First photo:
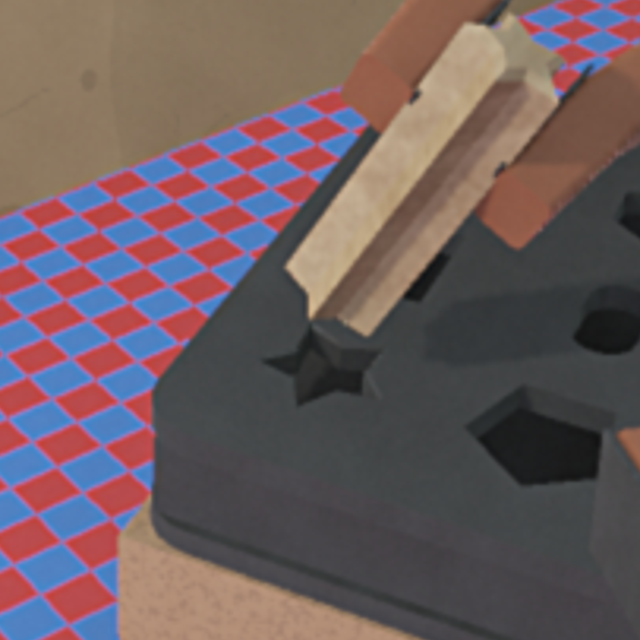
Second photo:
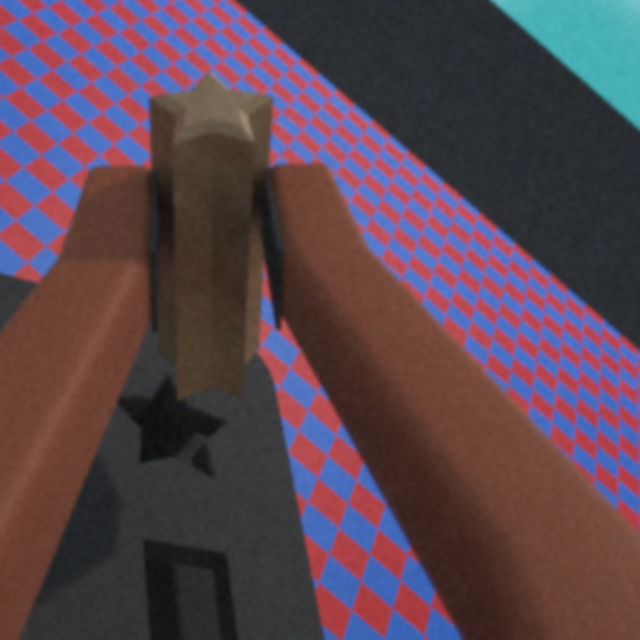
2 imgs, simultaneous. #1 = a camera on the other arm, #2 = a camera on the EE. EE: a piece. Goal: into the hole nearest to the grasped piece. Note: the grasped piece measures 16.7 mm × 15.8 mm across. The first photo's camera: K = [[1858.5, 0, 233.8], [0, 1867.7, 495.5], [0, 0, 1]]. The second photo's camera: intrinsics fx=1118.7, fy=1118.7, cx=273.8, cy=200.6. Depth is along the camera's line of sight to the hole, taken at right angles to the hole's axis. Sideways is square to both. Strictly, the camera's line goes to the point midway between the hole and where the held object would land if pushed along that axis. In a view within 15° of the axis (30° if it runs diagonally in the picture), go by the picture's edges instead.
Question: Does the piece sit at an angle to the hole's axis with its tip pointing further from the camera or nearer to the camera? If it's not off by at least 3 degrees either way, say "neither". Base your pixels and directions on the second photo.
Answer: further
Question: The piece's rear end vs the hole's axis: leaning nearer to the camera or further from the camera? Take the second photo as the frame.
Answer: nearer
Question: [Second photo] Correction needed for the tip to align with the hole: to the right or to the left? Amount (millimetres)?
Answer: right, 0.5 mm
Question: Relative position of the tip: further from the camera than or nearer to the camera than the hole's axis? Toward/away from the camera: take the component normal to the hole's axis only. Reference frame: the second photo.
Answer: further
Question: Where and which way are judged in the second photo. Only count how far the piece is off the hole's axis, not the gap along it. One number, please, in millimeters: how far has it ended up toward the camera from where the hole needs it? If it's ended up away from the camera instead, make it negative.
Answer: -0.9 mm
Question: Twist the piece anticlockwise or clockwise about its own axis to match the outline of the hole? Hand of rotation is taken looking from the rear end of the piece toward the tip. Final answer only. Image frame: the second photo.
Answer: anticlockwise
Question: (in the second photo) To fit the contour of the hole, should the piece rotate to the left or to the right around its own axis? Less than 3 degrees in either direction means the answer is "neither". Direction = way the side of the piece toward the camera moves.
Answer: right
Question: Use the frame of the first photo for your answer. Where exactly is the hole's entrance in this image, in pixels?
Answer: (326, 365)
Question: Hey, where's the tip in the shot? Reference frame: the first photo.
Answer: (330, 298)
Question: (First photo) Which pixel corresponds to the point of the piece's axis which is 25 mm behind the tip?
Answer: (412, 192)
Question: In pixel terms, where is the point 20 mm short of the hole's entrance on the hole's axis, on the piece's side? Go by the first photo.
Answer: (336, 262)
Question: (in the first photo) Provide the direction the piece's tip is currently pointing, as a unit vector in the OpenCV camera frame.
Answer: [-0.45, 0.54, 0.71]
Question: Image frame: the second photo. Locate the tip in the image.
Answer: (209, 369)
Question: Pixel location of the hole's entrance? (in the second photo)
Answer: (172, 425)
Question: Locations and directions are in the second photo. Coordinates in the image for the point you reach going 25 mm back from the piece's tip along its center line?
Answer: (210, 260)
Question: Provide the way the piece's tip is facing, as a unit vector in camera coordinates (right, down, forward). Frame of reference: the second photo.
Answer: [-0.05, 0.75, 0.67]
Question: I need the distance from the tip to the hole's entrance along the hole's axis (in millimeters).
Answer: 13.9 mm
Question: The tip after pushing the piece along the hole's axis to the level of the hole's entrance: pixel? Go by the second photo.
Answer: (172, 420)
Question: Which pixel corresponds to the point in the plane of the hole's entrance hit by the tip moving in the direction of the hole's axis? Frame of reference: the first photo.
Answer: (324, 369)
